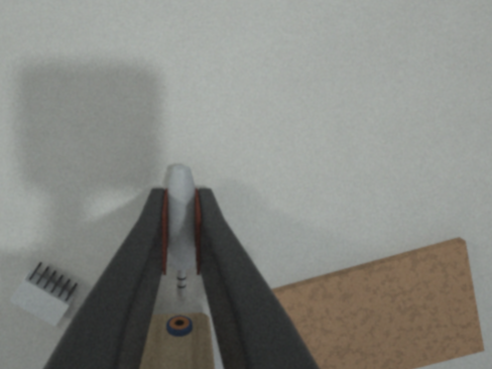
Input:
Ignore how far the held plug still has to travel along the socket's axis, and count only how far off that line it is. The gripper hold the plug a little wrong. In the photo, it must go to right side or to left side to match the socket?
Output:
Left side
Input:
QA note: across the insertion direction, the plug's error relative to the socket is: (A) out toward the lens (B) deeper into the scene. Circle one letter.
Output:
B
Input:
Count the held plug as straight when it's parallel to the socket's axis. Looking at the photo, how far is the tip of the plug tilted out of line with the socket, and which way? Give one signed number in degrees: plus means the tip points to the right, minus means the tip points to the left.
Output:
-3°
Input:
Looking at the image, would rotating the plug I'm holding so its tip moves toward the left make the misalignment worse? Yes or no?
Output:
Yes
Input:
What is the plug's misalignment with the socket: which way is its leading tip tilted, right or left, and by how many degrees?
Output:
Left, 3 degrees
